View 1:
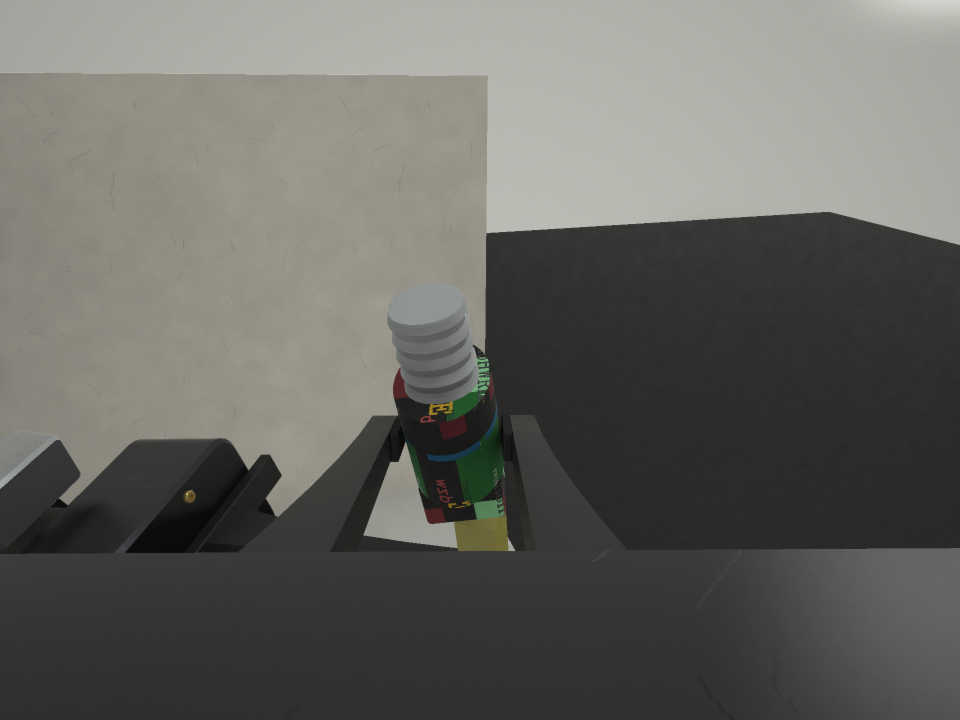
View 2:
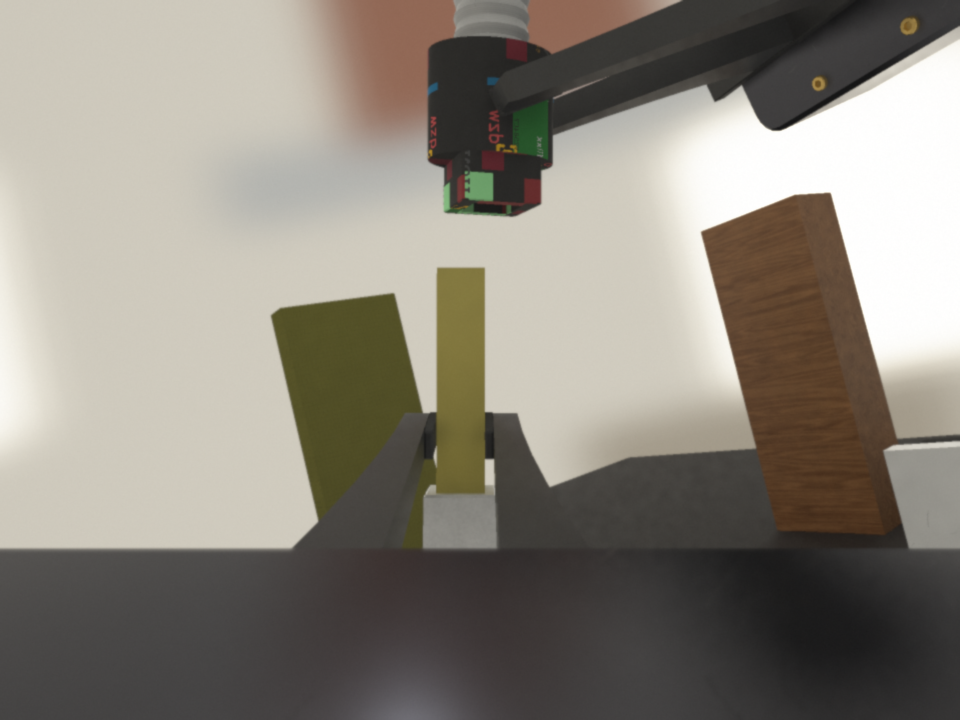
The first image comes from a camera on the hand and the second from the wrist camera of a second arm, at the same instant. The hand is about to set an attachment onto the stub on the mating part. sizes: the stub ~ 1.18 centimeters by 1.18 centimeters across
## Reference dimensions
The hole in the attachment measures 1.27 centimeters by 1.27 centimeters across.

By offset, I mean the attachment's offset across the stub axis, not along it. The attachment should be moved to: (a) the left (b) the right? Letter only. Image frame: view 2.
a
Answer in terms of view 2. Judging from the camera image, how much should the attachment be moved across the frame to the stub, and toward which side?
7 mm toward the left
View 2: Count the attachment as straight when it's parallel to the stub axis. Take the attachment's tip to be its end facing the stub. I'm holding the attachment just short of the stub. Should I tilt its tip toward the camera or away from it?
Toward the camera.
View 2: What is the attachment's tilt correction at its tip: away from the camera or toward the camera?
The tip needs 4° toward the camera.
